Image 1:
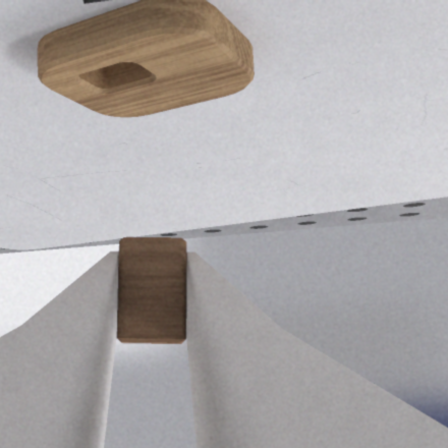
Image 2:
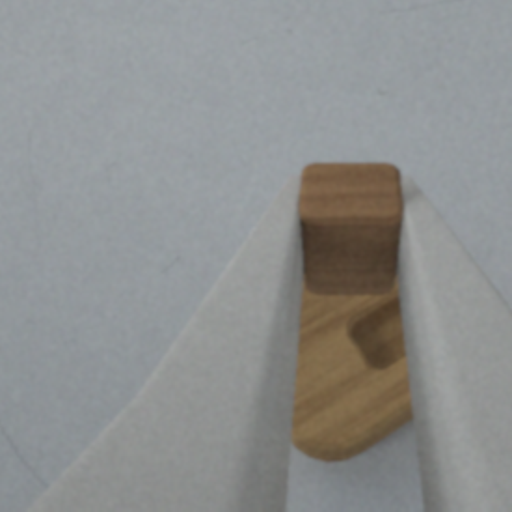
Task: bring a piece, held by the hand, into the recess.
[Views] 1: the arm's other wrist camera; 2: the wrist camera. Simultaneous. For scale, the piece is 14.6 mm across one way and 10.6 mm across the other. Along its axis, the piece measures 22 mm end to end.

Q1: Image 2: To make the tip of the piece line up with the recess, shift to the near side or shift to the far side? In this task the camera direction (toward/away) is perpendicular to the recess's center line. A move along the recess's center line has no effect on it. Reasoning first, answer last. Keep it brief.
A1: Image 2: tip at (349, 266), recess at (392, 328)
Image 1: tip at (152, 241), recess at (115, 78)
Let g be the gap along the axis, d the offset away from image 2's camera, and s the offset to the right in image 2
s ≈ -7.6 mm
In image 2 it looks 9.3 mm out along the axis: 0.43 g + 0.9 d + 0.05 s = 9.3
In image 1 it looks 34.8 mm out along the axis: 0.92 g + 0.39 d + 0.02 s = 34.8
Solving: g = 41.9 mm, d = -9.3 mm
So: far side
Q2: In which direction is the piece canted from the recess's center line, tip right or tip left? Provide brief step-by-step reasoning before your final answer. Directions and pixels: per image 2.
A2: Tip at (349, 266)
20 mm back along its center line: (351, 198)
If it were straight, that would be at (344, 195)
The difference has a component of 6.6 px right
At about 6.89 px/mm, that's 6.6 / 6.89 = 1.0 mm
Its rear end leans asin(1.0 / 20) = 3° that way, so its tip points left
So: left
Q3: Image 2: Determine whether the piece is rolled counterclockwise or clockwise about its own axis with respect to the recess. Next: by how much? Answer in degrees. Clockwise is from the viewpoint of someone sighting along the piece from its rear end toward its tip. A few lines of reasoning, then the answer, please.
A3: Across its tip, its midline runs from (310, 266) to (389, 266)
Matched to the recess, that would run from (315, 285) to (382, 248)
So it's rolled about 31° clockwise
So: clockwise, 31°
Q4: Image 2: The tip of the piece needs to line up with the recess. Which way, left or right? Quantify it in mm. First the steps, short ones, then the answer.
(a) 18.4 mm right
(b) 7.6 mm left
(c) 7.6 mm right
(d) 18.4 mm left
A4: Tip at (349, 266), recess at (392, 328)
Gap along the axis ≈ 42.0 mm
Pushed straight in, it lands at (357, 373)
Its miss has a component of 36.3 px left
Scale that way ≈ 4.75 px/mm
Offset = 36.3 / 4.75 = 7.6 mm
So: c
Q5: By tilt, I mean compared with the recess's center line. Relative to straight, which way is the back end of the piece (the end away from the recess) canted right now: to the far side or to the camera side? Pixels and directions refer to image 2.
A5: Camera side
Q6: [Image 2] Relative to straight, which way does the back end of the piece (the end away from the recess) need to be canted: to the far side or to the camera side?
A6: Far side
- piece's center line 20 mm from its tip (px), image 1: (151, 332)
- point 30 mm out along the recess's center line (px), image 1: (118, 198)
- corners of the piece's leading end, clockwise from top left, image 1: (122, 236), (183, 237), (181, 245), (124, 244)
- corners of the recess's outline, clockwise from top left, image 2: (345, 324), (407, 287), (440, 332), (376, 373)
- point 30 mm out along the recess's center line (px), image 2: (393, 254)
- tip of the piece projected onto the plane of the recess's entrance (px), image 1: (146, 61)
